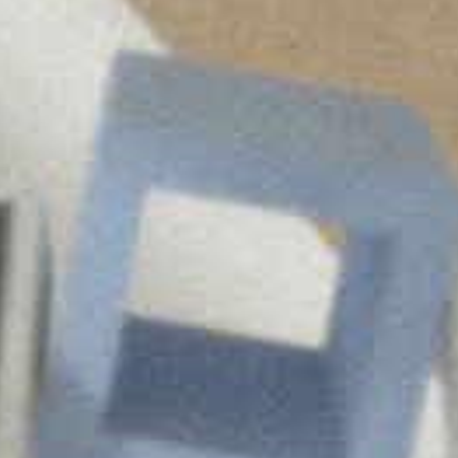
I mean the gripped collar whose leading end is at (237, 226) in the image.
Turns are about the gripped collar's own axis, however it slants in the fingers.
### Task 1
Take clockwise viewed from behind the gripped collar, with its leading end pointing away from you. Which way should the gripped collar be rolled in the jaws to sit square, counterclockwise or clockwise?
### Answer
counterclockwise
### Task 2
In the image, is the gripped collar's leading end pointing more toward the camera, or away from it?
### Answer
away
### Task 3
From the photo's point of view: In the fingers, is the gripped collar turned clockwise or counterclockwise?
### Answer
clockwise
